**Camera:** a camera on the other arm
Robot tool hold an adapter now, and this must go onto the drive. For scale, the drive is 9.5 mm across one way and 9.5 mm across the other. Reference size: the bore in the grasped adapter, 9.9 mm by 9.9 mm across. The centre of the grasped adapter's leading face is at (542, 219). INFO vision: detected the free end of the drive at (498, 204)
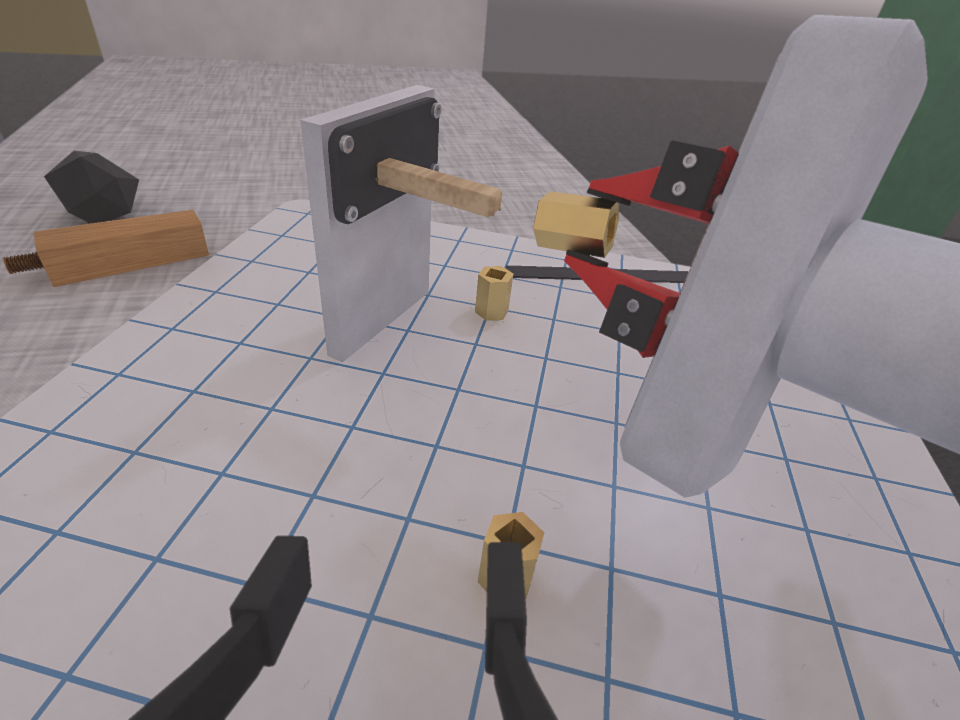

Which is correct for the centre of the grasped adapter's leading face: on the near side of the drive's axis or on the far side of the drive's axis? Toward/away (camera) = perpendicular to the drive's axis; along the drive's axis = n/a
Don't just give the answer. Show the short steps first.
Leading end at (542, 219), drive at (498, 204)
Gap along the axis ≈ 24.0 mm
Pushed straight on, it lands at (486, 202)
Its miss has a component of 12.3 px to the near side
Scale that way ≈ 0.97 px/mm
Offset = 12.3 / 0.97 = 12.7 mm
Answer: near side

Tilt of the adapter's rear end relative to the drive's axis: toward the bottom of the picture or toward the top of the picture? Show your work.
Leading end at (542, 219)
20 mm back along its center line: (595, 226)
If it were straight, that would be at (593, 233)
The difference has a component of 7.1 px toward the top of the picture
At about 2.89 px/mm, that's 7.1 / 2.89 = 2.5 mm
Its rear end leans asin(2.5 / 20) = 7° that way, so its leading end points toward the bottom of the picture
Answer: up

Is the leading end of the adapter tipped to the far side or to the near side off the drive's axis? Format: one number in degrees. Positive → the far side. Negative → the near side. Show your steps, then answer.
If it were straight, the adapter would be seen about 73° from end-on
It's seen about 71° from end-on
Its rear end leans 73 - 71 = 2° to the near side, so its leading end points to the far side
Answer: 2

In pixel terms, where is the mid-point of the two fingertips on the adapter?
(581, 222)

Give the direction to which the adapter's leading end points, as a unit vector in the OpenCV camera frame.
[-0.89, -0.24, 0.38]

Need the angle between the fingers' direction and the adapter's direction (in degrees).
18°

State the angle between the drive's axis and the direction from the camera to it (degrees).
68°
